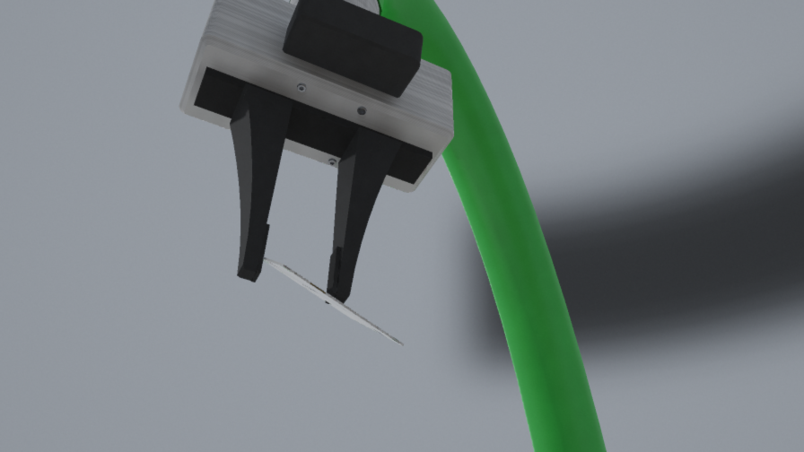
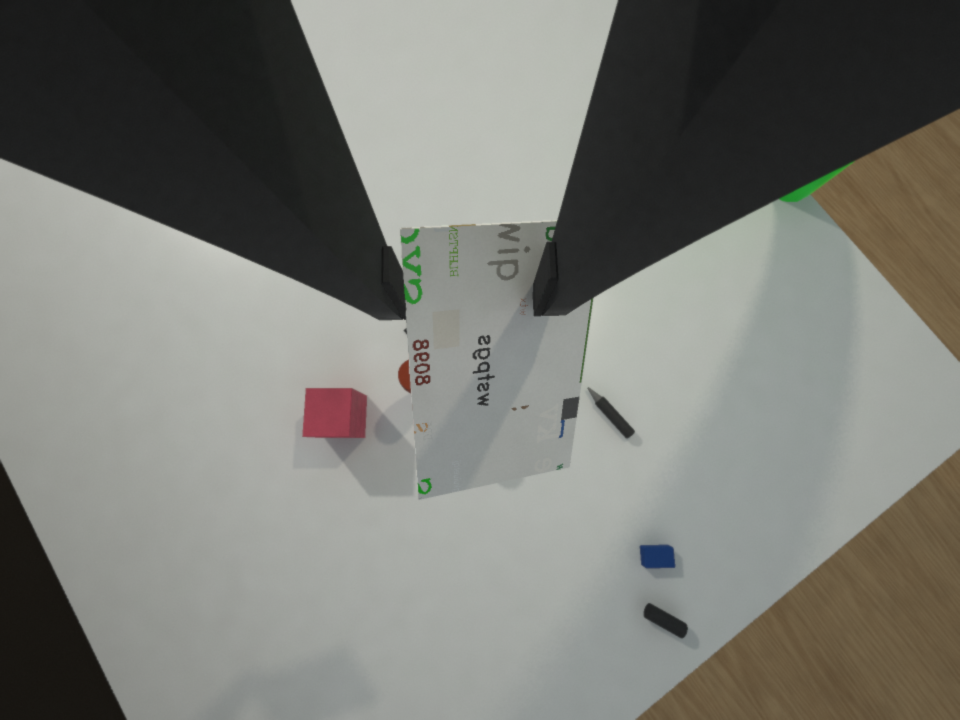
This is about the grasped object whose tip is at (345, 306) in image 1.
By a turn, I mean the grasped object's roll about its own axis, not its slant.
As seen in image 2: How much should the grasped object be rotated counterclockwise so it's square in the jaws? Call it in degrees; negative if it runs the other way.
-17
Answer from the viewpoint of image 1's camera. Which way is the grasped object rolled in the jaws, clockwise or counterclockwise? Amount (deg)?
clockwise, 17°
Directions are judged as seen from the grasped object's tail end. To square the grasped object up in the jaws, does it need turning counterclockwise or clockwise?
clockwise
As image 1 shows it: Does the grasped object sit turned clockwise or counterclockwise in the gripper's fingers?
clockwise
